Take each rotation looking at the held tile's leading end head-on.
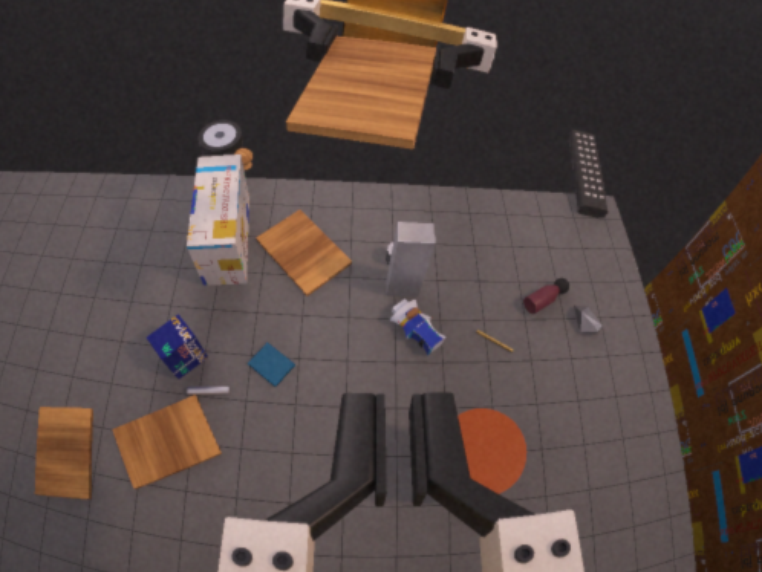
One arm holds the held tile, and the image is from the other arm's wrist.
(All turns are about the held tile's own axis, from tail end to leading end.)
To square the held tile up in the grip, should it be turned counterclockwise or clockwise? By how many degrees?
Clockwise, 8°
